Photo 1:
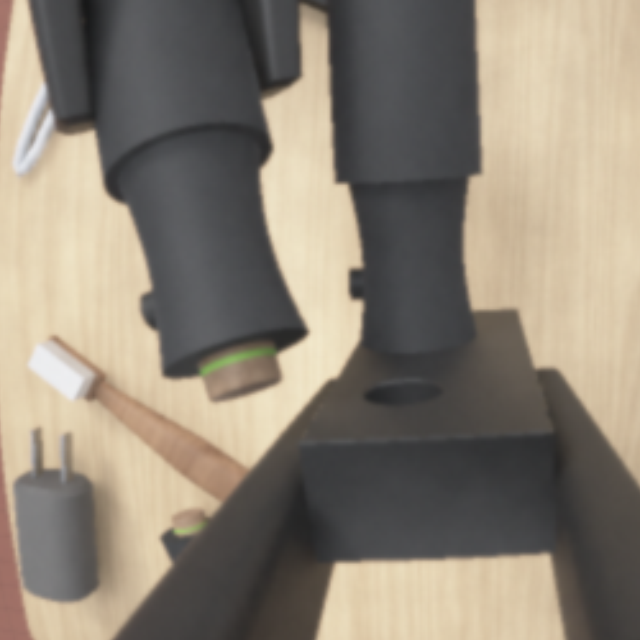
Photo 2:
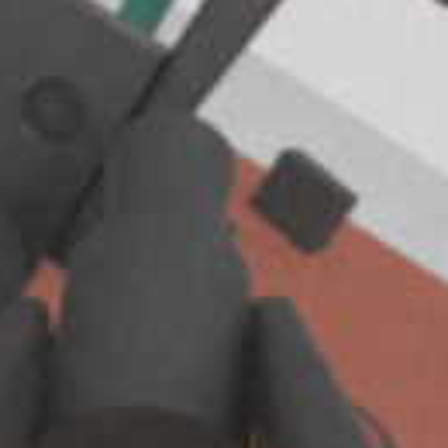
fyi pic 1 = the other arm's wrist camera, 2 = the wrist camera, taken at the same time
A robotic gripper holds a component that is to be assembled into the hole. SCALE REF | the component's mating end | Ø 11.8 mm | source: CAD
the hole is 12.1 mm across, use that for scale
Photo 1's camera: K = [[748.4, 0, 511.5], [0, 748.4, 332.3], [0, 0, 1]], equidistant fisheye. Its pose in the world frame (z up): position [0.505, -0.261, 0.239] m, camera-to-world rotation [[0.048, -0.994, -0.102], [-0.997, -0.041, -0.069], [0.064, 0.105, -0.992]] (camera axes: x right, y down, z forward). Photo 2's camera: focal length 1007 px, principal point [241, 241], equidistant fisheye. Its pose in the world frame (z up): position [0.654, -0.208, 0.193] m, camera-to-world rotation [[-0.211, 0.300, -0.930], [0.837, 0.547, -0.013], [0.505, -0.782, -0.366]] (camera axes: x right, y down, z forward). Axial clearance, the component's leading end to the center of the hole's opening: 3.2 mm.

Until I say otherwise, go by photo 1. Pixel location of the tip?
[246, 391]
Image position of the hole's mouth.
[403, 391]
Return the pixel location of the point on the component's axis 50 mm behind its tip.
[174, 96]
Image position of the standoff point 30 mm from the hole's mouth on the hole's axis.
[389, 192]
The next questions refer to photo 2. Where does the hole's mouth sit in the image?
[53, 111]
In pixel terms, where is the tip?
[171, 148]
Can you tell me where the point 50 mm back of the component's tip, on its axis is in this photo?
[152, 349]
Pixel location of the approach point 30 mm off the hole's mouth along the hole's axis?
[6, 134]
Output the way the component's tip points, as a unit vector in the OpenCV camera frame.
[0.00, -0.64, 0.77]
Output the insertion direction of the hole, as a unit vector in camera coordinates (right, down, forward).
[0.06, -0.24, 0.97]
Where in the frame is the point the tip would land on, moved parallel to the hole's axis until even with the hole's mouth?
[174, 145]
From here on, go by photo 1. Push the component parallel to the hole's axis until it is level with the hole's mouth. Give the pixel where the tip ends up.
[249, 411]
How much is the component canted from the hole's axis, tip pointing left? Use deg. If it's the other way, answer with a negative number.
-11
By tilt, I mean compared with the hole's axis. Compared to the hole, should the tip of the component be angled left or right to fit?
Left.
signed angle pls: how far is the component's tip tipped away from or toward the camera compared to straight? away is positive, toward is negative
-23°
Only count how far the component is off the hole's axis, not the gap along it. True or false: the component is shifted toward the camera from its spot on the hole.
True
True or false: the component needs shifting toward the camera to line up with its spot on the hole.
False
